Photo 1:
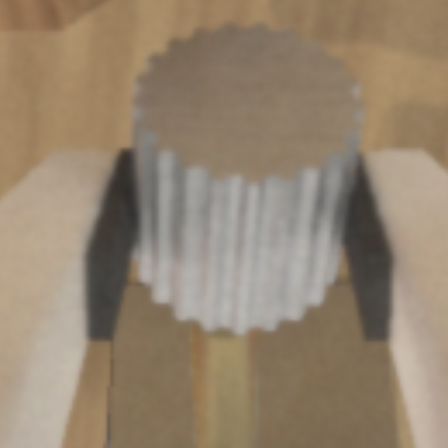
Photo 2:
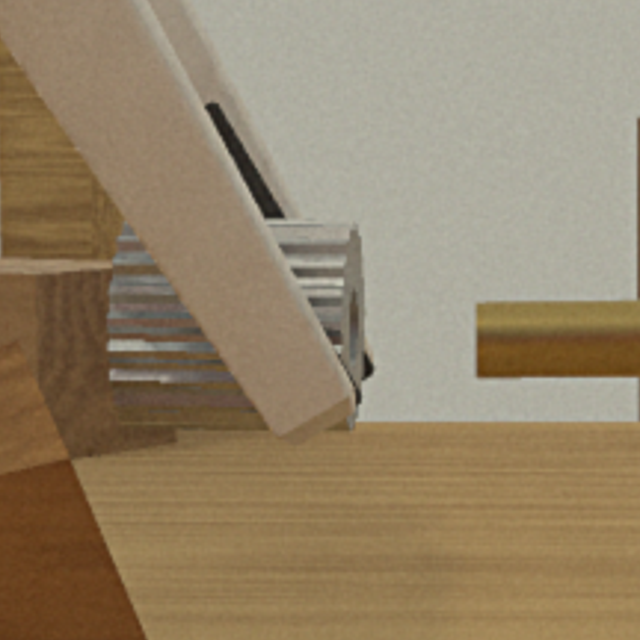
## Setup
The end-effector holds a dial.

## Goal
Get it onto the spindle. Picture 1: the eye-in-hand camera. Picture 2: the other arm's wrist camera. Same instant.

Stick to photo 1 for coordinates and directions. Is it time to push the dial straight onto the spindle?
Not yet. Swing the dial's rear end 3 degrees left, pivoting on its leading end. Shift the dial 1.3 mm left and 1.3 mm away from the camera. Then guide it straight on.
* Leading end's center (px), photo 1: x=236, y=251
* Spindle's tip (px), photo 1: x=224, y=311
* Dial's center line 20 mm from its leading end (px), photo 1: x=247, y=113
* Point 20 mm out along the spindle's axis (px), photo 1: x=222, y=188
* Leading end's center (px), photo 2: x=353, y=326
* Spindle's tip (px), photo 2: x=476, y=340
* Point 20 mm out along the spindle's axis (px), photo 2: x=270, y=342
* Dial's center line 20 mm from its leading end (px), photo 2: x=149, y=323
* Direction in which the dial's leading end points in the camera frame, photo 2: [1.00, 0.02, -0.01]
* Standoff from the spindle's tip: 12.0 mm
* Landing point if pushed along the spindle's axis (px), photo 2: x=476, y=325
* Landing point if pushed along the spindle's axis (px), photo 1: x=236, y=321

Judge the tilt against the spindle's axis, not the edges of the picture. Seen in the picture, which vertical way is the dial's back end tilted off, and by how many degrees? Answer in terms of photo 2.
Up, 2°

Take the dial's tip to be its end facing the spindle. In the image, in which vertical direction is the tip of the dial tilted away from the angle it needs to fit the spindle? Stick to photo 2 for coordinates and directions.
Down
